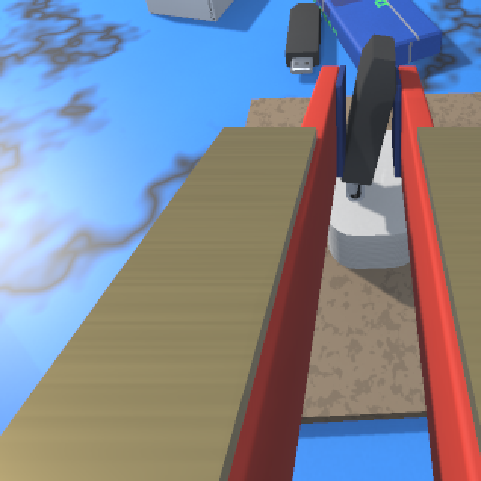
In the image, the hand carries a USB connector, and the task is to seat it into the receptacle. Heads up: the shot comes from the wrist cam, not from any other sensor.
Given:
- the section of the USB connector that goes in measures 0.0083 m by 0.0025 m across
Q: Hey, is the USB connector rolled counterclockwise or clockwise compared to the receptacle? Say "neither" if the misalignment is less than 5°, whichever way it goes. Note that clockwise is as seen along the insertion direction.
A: neither
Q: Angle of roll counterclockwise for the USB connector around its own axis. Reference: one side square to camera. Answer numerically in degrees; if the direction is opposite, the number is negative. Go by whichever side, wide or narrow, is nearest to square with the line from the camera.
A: 9
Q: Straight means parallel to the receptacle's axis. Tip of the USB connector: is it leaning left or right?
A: Left.
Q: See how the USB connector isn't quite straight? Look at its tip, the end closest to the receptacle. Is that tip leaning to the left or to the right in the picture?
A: Left
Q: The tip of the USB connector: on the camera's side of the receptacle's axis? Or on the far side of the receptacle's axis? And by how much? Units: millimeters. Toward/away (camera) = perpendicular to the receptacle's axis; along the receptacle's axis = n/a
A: camera's side, 0.7 mm
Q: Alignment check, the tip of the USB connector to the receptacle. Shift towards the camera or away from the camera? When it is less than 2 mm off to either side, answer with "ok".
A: ok
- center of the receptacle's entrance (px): (355, 184)
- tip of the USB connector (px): (352, 181)
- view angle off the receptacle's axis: 37°
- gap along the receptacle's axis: 2.2 mm
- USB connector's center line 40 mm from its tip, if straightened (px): (348, 59)
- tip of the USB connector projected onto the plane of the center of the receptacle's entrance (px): (352, 186)
